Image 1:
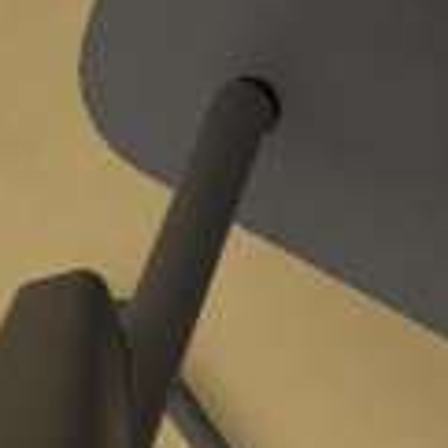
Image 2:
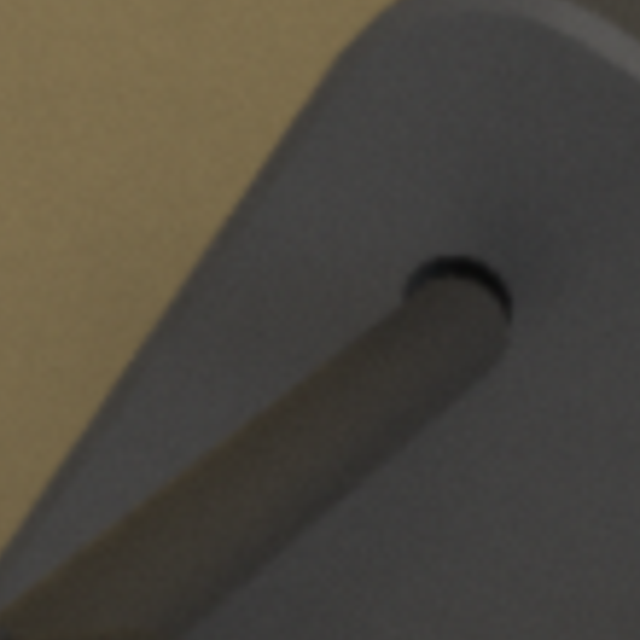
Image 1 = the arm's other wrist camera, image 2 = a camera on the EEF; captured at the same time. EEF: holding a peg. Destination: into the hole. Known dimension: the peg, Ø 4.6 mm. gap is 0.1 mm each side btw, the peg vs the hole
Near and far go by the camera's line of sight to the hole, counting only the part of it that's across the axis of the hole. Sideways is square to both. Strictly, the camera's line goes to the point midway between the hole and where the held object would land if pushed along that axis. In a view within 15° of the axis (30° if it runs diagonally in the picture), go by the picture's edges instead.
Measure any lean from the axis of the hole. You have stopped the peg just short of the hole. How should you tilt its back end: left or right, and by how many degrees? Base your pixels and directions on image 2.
Right, 9.2°

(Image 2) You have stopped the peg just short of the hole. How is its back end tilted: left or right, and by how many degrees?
Left, 9.2°

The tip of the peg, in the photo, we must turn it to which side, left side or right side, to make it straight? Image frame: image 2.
left

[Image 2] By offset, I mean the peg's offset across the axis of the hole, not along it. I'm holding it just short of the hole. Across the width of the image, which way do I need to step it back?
To the left.

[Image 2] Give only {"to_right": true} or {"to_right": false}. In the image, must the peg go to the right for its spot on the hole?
{"to_right": false}

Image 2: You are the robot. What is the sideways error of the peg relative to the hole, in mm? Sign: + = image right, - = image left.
+1.0 mm
